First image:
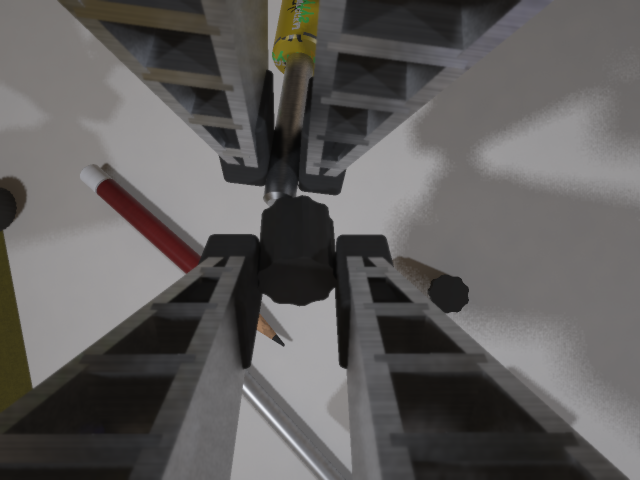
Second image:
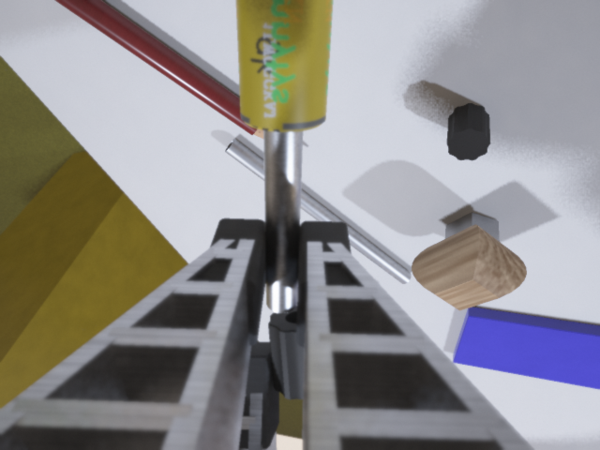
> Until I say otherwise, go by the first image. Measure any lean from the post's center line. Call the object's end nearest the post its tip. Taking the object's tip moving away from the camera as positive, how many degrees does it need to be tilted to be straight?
-19°

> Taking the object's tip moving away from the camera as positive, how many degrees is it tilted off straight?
19°

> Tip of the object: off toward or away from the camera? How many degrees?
Away, 19°

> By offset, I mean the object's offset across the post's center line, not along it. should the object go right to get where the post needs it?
no

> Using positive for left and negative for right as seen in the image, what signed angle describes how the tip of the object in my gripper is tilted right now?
5°

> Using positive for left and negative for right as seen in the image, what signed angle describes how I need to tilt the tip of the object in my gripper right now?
-5°

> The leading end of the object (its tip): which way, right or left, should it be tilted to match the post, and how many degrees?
Right, 5°
